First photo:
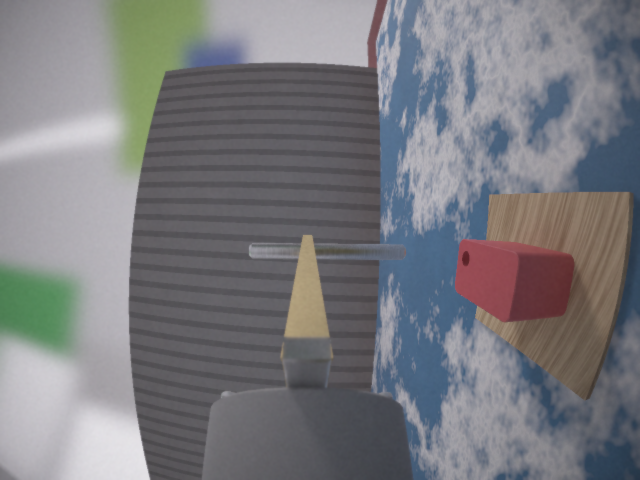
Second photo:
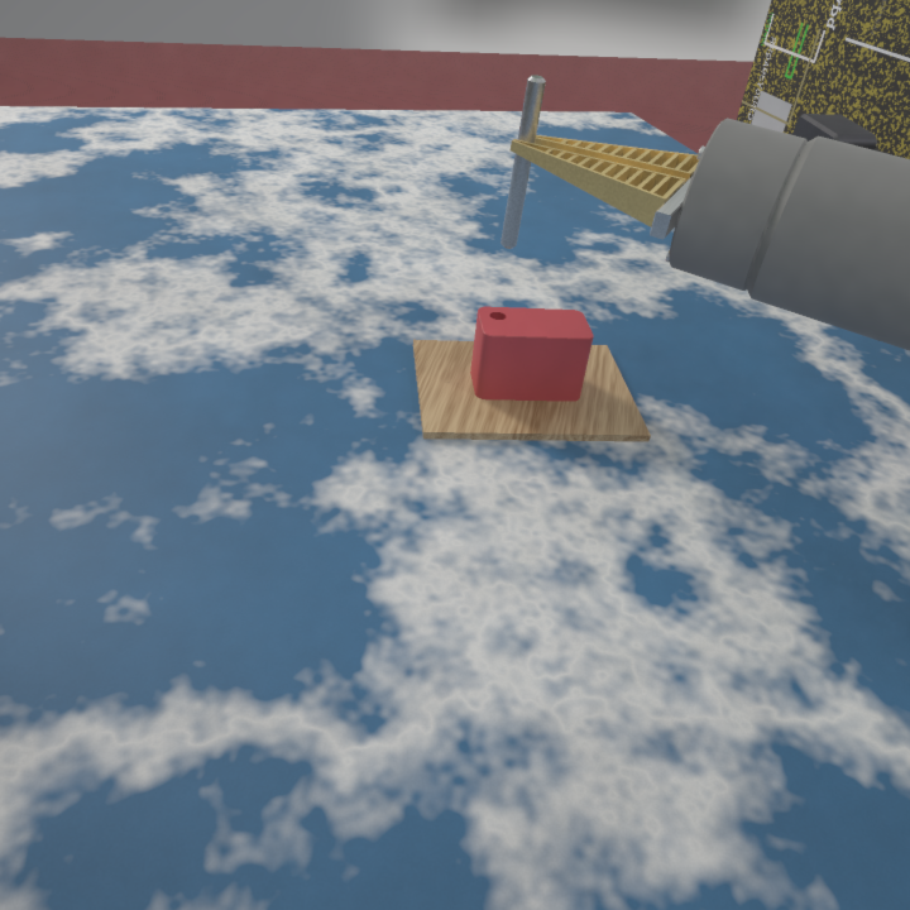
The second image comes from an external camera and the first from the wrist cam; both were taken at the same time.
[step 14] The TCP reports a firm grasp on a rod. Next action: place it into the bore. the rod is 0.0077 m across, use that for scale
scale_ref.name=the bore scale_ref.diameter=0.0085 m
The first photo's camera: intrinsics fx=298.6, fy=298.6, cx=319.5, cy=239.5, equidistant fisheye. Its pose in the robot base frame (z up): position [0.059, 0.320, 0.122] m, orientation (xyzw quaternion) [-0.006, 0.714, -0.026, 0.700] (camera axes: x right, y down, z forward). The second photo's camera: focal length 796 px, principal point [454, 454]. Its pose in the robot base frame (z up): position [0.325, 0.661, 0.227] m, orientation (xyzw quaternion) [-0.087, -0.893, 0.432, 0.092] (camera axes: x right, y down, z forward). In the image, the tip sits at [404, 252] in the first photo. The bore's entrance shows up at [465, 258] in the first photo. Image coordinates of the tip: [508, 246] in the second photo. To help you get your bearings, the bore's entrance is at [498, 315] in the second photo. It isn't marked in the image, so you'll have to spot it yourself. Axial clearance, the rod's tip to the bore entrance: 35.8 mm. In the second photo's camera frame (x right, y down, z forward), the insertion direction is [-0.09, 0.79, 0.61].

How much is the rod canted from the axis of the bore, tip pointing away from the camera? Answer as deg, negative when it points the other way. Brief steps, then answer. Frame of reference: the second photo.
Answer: Tip at [508, 246]
50 mm back along its center line: [526, 139]
If it were straight, that would be at [523, 138]
The difference has a component of 0.9 px closer to the camera
At about 0.66 px/mm, that's 0.9 / 0.66 = 1.4 mm
Its tail end leans asin(1.4 / 50) = 2° that way, so its tip points farther from the camera
Answer: 2

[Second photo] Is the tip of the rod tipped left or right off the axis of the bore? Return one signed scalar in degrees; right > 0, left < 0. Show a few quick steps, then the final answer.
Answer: Tip at [508, 246]
50 mm back along its center line: [526, 139]
If it were straight, that would be at [523, 138]
The difference has a component of 3.6 px right
At about 2.29 px/mm, that's 3.6 / 2.29 = 1.6 mm
Its tail end leans asin(1.6 / 50) = 2° that way, so its tip points left
Answer: -2

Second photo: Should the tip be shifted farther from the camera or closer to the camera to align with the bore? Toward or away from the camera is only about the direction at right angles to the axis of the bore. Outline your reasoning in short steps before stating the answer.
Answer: The second photo: tip at [508, 246], bore at [498, 315]
The first photo: tip at [404, 252], bore at [465, 258]
Let g be the gap along the axis, d the offset away from the second photo's camera, and s the offset to the right in the second photo
s ≈ 0.3 mm
In the second photo it looks 32.9 mm out along the axis: 0.89 g + 0.46 d = 32.9
In the first photo it looks -2.2 mm across the axis (down is positive): -0.94 d + 0.35 s = -2.2
Solving: g = 35.7 mm, d = 2.5 mm
Answer: Closer
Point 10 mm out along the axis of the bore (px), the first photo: [449, 258]
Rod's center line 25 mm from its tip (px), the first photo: [355, 251]
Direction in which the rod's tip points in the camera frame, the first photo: [1.00, 0.01, 0.04]
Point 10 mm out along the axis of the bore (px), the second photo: [500, 297]
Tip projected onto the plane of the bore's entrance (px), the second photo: [498, 313]
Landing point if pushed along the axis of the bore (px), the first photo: [466, 254]

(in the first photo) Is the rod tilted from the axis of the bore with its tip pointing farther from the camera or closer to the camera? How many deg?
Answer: 1 deg farther
